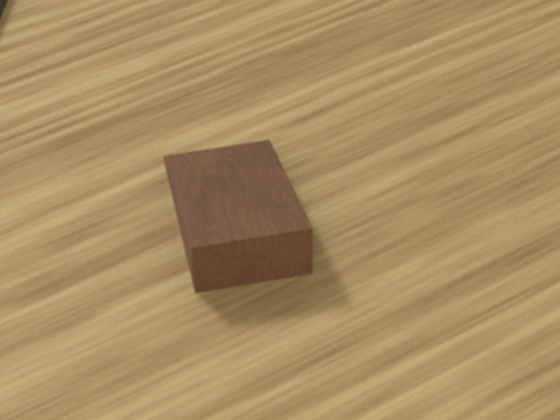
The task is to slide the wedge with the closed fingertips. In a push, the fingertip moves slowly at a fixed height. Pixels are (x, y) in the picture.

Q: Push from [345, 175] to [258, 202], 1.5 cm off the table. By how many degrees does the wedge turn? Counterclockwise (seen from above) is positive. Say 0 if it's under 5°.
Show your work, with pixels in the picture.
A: In the picture, it goes mostly left.
The center of mass is at [238, 217]. Projected to the push's height, it's at [238, 209].
The push's line passes through the center of mass.
Pushing left, through the center of mass, slides it with almost no turn.
Answer: 0
